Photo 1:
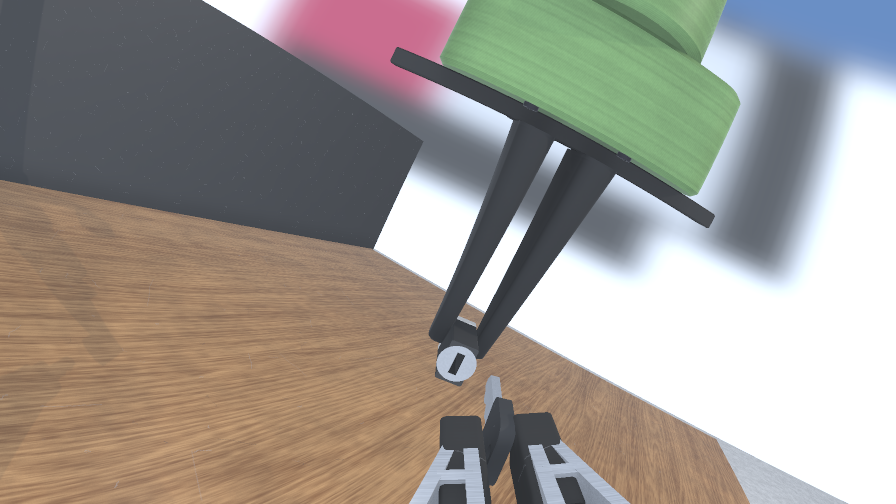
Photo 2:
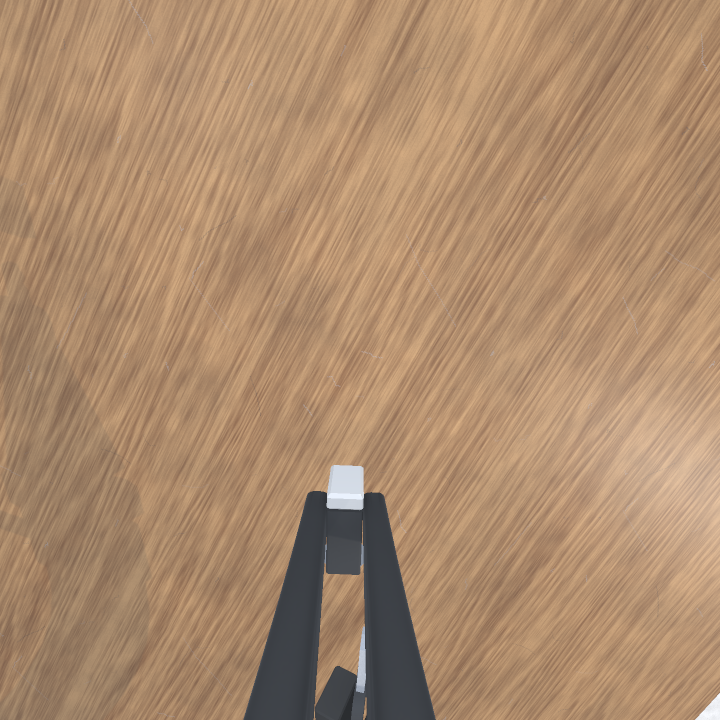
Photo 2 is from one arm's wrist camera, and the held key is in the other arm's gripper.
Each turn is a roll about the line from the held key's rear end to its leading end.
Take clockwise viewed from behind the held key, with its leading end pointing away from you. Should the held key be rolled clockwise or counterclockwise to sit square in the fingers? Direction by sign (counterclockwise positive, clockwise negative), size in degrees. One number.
16
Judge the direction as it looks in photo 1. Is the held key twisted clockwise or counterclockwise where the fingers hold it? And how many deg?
clockwise, 16°
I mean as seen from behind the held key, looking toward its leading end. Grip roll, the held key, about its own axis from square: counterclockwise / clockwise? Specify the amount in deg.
clockwise, 16°
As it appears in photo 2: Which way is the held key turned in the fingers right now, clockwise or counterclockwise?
counterclockwise
